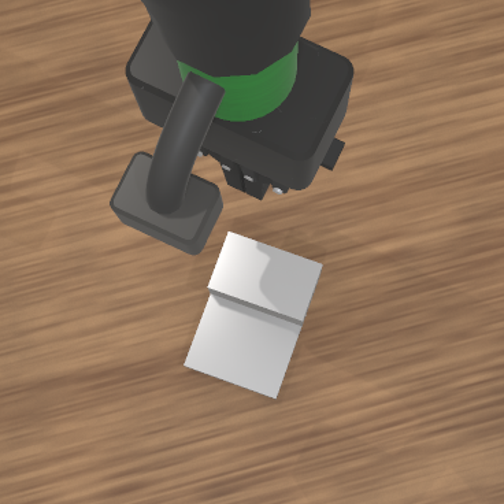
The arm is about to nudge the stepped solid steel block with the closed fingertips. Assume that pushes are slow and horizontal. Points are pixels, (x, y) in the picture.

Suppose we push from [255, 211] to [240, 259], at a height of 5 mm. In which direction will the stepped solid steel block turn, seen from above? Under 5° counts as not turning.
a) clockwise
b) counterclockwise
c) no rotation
b
